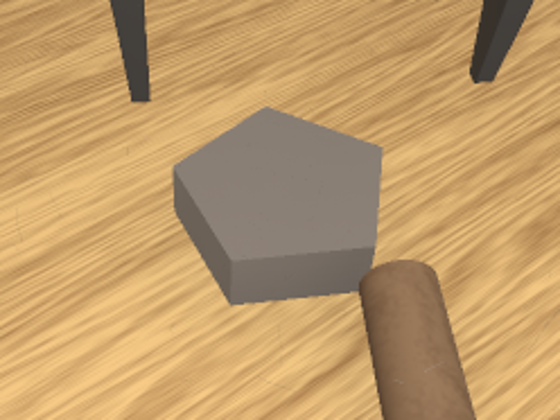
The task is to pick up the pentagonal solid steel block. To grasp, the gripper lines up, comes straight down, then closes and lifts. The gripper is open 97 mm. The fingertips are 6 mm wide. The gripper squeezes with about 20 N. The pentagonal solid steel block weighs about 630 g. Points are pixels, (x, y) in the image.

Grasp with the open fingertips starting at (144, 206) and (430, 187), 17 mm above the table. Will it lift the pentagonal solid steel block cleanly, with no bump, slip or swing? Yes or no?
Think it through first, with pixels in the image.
Way in: clear.
The fingers overlap it by 6 mm from their tips.
Width at the pads: 66 mm
Once gripped, the pads press on it about 20° from head-on.
Weight: about 630 g
Center of mass: (283, 204), 2 mm horizontally from the middle of where it's gripped
The pads can hold that.
Answer: Yes
